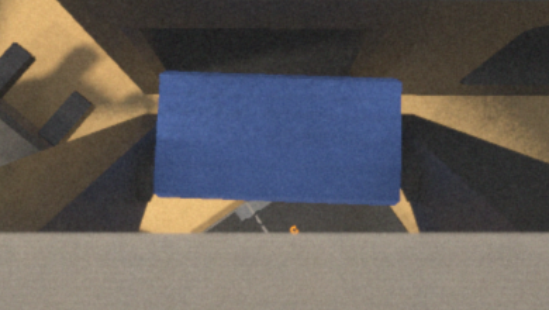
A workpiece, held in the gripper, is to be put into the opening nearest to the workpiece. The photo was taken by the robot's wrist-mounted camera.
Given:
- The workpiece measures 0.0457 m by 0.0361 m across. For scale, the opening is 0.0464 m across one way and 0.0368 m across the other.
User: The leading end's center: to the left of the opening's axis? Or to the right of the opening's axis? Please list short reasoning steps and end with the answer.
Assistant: Leading end at (280, 91), opening at (256, 59)
Gap along the axis ≈ 7.6 mm
Pushed straight in, it lands at (280, 58)
Its miss has a component of 24.3 px right
Scale that way ≈ 4.49 px/mm
Offset = 24.3 / 4.49 = 5.4 mm
=> Right
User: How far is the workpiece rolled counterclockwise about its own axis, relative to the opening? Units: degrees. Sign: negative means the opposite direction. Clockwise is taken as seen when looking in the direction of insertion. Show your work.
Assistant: Across its leading end, its midline runs from (180, 88) to (380, 94)
Matched to the opening, that would run from (180, 88) to (380, 95)
So it's rolled about 1° counterclockwise
=> 1
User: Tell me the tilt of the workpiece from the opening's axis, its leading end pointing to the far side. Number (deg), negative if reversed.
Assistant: -3
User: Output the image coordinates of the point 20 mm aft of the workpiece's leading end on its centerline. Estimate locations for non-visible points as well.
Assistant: (277, 183)
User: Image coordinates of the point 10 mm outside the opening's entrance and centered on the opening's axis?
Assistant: (256, 103)
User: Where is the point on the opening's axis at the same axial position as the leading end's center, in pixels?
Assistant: (256, 92)
